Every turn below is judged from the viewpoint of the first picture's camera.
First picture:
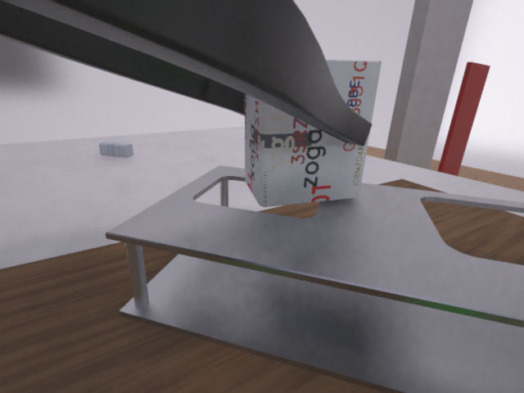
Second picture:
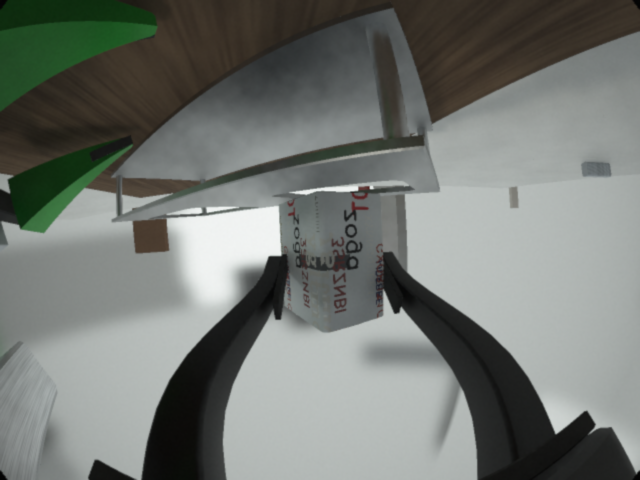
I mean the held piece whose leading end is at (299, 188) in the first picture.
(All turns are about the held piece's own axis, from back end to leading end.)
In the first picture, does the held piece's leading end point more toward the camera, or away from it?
away
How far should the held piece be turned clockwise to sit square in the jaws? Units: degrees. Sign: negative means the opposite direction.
-26.8
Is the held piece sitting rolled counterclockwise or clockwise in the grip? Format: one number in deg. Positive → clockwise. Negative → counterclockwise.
26.8
